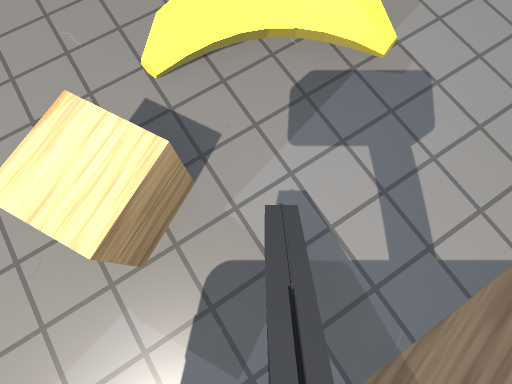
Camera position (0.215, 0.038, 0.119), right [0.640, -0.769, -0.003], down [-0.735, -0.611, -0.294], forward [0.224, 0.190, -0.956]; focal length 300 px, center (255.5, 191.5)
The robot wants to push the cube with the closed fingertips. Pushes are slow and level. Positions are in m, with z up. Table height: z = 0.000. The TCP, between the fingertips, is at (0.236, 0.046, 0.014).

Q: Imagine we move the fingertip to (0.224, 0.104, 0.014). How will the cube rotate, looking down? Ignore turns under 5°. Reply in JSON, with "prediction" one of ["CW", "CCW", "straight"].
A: {"prediction": "CCW"}
